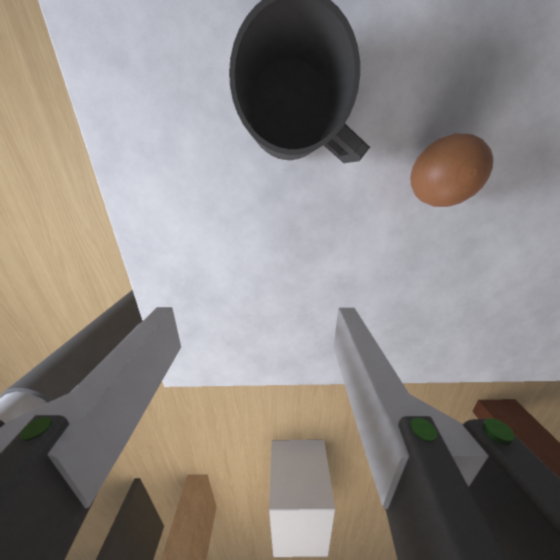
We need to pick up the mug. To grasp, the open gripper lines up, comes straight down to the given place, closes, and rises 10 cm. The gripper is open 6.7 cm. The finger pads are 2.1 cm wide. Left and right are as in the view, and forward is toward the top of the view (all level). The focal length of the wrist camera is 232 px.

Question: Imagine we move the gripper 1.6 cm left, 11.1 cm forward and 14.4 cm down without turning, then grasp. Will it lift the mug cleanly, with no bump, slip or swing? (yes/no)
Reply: yes

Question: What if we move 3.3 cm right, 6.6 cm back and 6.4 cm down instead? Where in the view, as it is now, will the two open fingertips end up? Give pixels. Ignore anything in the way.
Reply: (266, 346) and (351, 347)

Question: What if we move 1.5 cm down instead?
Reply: (189, 309) and (329, 309)
